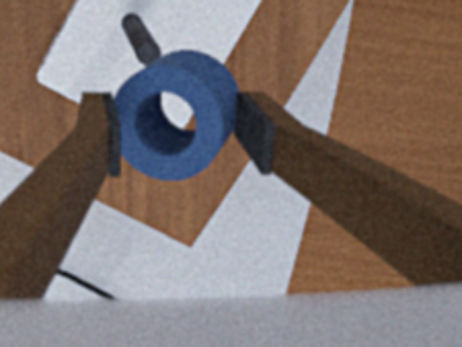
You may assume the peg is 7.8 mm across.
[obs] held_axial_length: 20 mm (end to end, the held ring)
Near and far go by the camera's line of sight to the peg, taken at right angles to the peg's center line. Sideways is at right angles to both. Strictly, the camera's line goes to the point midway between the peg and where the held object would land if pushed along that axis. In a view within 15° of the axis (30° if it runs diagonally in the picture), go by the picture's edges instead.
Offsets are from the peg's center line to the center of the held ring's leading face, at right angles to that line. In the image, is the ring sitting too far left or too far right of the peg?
Right
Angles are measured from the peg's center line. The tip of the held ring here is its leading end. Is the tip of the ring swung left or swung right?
It's swung right.
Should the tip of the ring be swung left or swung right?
It should be swung left.
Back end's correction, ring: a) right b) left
a
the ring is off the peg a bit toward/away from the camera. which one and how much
away, 2.8 mm
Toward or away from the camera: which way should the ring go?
Toward the camera
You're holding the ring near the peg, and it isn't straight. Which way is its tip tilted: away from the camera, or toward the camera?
away
